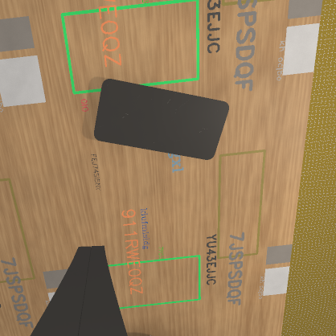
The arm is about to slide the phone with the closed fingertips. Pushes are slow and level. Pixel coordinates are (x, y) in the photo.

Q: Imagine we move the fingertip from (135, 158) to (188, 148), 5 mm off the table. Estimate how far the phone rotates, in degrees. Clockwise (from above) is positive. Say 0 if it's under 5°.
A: -11

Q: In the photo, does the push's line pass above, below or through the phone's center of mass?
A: Below it

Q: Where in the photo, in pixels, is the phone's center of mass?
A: (160, 120)

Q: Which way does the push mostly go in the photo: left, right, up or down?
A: right
